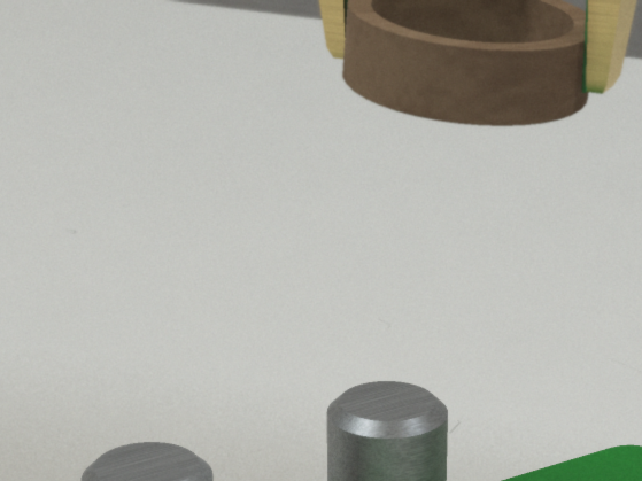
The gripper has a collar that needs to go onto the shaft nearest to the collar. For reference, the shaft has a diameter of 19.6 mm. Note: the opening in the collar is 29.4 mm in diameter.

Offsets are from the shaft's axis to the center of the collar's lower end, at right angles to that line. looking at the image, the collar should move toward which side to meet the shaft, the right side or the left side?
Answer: the left side
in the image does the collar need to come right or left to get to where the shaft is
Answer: left
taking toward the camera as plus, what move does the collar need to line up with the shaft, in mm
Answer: -6.9 mm
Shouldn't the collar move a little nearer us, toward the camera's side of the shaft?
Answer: No
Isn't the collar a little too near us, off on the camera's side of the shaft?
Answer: Yes
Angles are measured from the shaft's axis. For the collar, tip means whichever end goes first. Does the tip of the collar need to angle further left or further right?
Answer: Further right
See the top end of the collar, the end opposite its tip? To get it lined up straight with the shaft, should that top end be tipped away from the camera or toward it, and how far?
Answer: Away from the camera, 2 degrees.
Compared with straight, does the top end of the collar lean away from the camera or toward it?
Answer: toward
